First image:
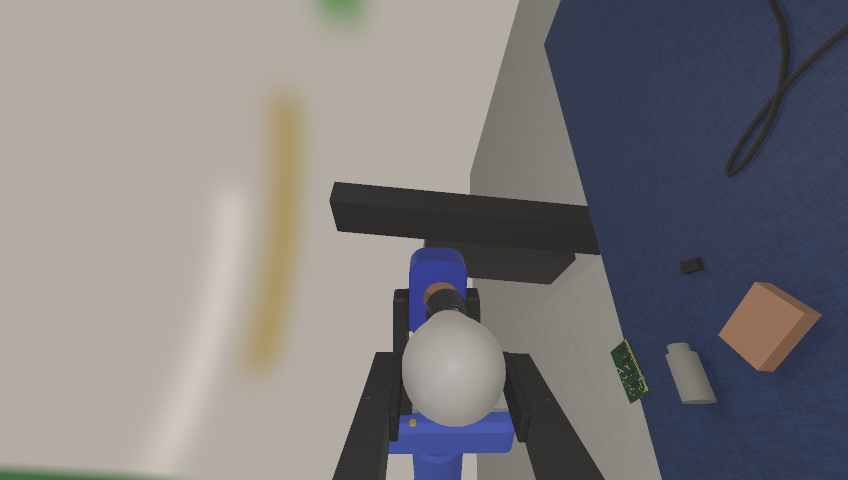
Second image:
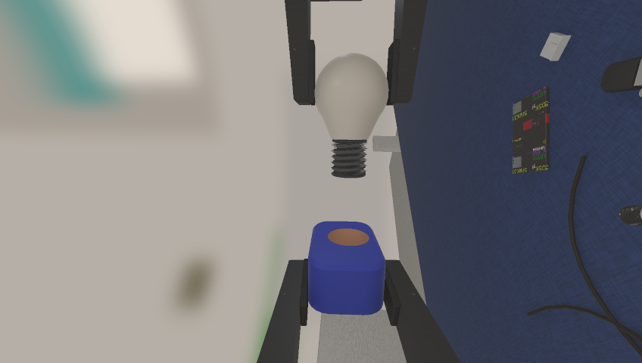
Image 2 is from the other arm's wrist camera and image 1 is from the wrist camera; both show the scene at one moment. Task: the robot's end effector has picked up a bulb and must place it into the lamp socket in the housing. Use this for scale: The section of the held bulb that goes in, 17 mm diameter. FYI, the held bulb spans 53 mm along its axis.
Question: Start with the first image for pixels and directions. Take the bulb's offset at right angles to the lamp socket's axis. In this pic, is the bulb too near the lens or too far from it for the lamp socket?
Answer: Too near
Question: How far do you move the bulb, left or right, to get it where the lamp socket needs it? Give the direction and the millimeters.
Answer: 1.7 mm left
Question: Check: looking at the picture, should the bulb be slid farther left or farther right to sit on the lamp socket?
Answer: Farther left
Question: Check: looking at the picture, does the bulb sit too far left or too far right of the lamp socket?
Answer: Too far right
